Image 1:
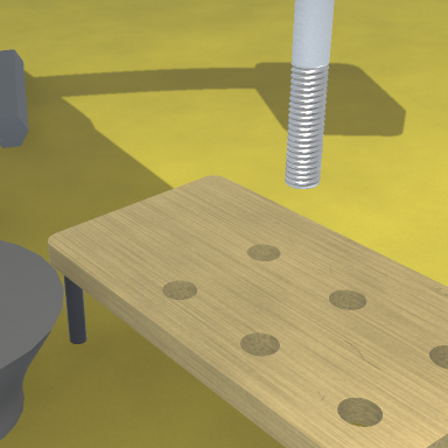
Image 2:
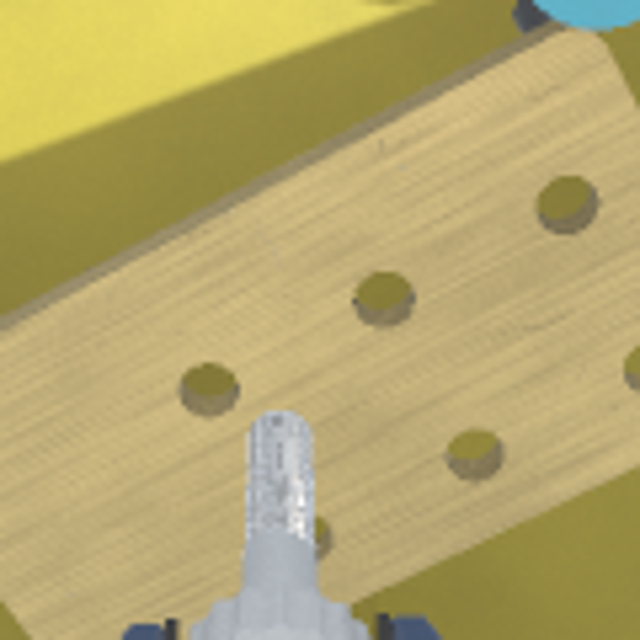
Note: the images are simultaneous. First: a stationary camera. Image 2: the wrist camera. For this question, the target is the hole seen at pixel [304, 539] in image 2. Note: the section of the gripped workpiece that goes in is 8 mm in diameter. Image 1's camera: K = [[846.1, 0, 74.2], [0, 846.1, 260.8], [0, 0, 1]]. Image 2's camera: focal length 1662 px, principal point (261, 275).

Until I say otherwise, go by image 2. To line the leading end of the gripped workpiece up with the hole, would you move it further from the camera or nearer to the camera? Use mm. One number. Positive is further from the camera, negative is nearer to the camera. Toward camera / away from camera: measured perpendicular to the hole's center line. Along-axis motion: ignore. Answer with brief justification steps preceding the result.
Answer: Image 2: tip at (280, 436), hole at (304, 539)
Image 1: tip at (302, 182), hole at (179, 290)
Let g be the gap along the axis, d the offset away from image 2's camera, and s the offset to the right in image 2
s ≈ -2.6 mm
In image 2 it looks -12.5 mm out along the axis: 0.52 g + 0.85 d + 0.01 s = -12.5
In image 1 it looks 24.5 mm out along the axis: 0.83 g - 0.11 d - 0.54 s = 24.5
Solving: g = 23.9 mm, d = -29.3 mm
=> 29.3
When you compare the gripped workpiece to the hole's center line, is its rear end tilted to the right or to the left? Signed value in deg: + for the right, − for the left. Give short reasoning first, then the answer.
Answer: Tip at (280, 436)
30 mm back along its center line: (279, 570)
If it were straight, that would be at (284, 570)
The difference has a component of 5.2 px to the left
At about 9.47 px/mm, that's 5.2 / 9.47 = 0.5 mm
Its rear end leans asin(0.5 / 30) = 1° that way, so its tip points to the right
=> -1
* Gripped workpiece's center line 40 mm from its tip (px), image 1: (314, 4)
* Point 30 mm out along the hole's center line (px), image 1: (179, 176)
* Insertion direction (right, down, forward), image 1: [0.07, 0.85, 0.52]
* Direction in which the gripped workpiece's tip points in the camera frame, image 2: [0.01, -0.38, 0.92]
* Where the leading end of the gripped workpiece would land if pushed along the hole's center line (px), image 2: (277, 354)
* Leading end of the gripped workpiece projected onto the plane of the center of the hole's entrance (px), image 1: (295, 270)
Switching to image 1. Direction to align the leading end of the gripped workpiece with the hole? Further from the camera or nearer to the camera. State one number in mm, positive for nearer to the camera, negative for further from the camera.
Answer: 10.8
